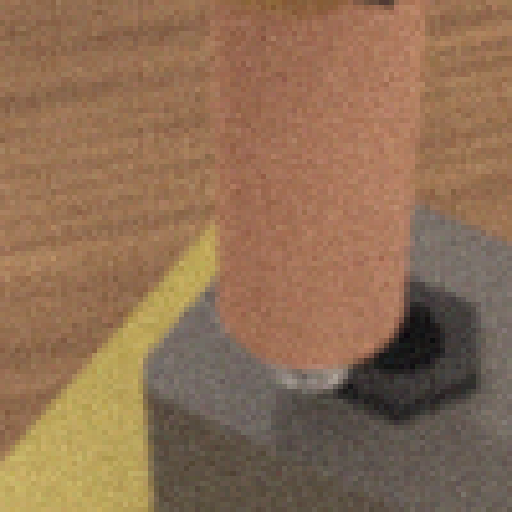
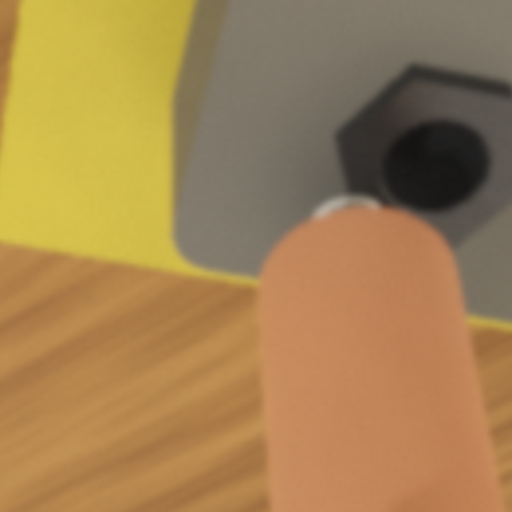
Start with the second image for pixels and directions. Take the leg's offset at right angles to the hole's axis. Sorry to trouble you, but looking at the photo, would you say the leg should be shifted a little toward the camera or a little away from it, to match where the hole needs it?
toward
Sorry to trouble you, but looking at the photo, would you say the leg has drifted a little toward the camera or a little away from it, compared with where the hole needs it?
away
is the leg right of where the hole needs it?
no
